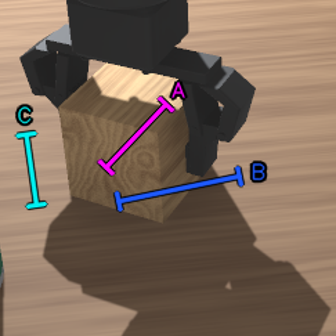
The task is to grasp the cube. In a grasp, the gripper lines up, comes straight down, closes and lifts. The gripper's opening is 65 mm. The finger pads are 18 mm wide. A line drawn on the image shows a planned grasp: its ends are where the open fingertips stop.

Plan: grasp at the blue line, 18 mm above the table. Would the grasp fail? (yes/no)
yes
